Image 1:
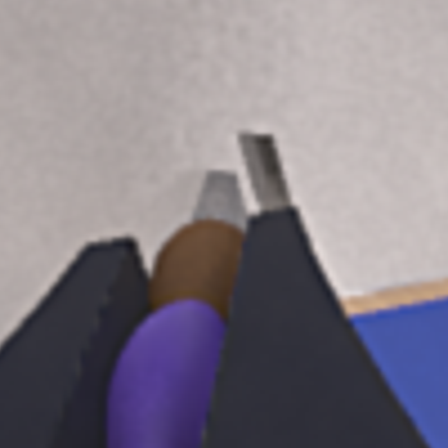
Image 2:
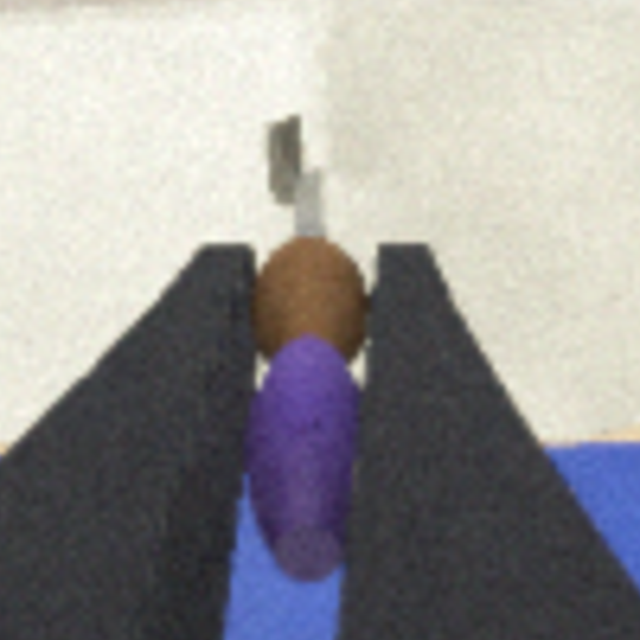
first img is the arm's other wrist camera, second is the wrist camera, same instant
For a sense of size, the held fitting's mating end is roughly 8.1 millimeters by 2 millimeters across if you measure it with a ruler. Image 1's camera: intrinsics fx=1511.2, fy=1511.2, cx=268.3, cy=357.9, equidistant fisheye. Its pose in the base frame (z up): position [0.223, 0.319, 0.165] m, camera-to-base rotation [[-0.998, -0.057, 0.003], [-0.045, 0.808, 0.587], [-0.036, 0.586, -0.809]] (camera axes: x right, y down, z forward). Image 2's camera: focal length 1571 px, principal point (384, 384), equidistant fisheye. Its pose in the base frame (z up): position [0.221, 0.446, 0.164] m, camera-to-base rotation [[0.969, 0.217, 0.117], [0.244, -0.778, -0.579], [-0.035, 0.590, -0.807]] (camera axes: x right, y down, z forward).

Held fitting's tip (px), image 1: (234, 199)
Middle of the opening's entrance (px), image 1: (266, 175)
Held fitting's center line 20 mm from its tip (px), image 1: (198, 321)
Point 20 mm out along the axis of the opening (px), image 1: (256, 302)
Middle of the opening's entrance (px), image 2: (286, 164)
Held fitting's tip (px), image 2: (311, 197)
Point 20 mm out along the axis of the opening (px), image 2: (261, 295)
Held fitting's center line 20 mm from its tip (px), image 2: (309, 353)
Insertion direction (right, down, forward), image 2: [0.04, -0.59, 0.81]
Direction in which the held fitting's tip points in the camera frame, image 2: [-0.03, -0.64, 0.76]
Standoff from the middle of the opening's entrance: 4.5 mm
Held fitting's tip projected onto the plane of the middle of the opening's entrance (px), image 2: (315, 171)
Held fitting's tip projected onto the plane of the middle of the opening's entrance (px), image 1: (237, 173)
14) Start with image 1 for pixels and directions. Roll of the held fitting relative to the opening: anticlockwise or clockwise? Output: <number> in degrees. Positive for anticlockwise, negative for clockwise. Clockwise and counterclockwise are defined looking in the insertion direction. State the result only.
-2
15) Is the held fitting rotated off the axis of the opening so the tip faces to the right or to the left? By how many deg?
5° right
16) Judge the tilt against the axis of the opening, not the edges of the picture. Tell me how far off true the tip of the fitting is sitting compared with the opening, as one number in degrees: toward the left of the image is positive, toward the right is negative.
-5°
